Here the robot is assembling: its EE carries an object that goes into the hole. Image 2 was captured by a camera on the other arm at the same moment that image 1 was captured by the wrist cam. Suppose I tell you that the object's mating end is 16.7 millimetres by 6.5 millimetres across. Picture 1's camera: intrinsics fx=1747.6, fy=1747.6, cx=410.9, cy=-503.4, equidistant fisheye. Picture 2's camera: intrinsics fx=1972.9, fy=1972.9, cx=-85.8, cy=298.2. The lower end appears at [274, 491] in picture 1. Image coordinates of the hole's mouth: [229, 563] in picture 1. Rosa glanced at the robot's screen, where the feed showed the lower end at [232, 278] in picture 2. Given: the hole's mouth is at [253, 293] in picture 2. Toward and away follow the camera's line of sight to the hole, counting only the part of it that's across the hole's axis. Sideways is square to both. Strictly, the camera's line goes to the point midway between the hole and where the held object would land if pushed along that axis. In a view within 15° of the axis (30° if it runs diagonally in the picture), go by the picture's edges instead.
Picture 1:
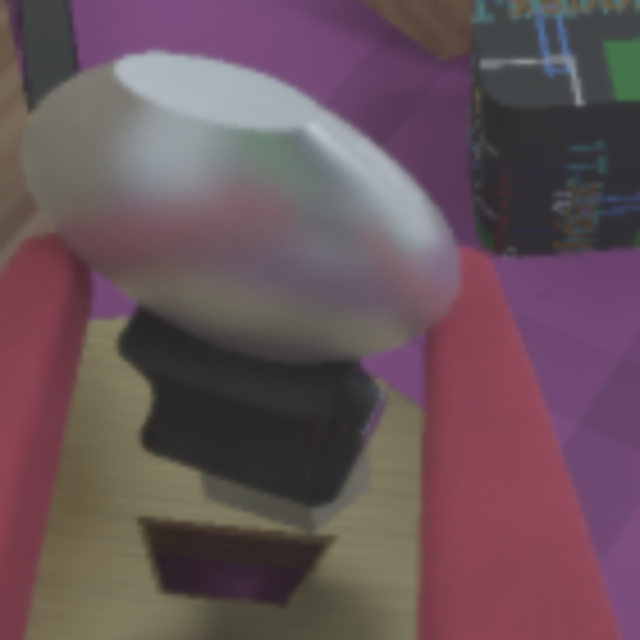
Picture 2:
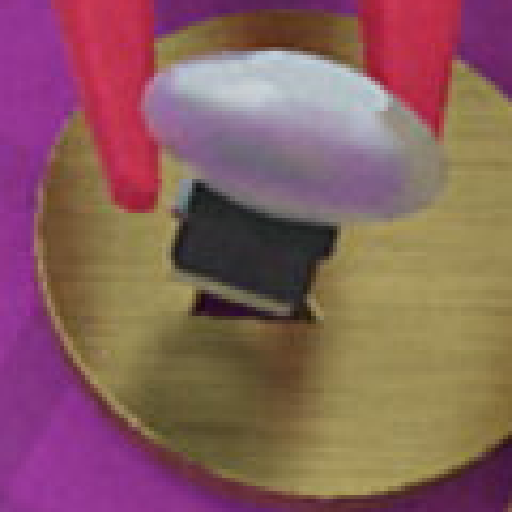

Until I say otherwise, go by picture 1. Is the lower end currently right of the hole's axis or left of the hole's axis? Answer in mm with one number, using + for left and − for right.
-5.2
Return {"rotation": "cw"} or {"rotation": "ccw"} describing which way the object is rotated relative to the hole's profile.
{"rotation": "cw"}
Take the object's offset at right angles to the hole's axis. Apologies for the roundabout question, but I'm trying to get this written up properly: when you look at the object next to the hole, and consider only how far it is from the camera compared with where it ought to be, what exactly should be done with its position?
Move it closer to the camera
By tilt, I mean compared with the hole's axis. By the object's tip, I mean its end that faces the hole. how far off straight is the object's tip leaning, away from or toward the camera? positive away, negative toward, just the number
-2.9°
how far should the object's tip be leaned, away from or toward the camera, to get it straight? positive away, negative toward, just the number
+2.9°
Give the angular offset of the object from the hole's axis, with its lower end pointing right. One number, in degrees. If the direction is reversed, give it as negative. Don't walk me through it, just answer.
1.0
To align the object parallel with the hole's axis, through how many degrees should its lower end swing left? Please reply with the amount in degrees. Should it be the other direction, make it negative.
1.0
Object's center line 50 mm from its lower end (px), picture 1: [219, 129]
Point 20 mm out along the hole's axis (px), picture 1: [211, 463]
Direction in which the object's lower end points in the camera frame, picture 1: [0.03, 0.90, 0.43]
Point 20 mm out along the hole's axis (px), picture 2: [277, 226]
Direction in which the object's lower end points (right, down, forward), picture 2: [-0.03, 0.39, 0.92]
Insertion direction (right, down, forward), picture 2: [0.00, 0.43, 0.90]
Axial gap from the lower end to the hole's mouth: 10.4 mm
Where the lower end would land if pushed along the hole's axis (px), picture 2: [222, 311]
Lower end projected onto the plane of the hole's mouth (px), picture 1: [280, 541]
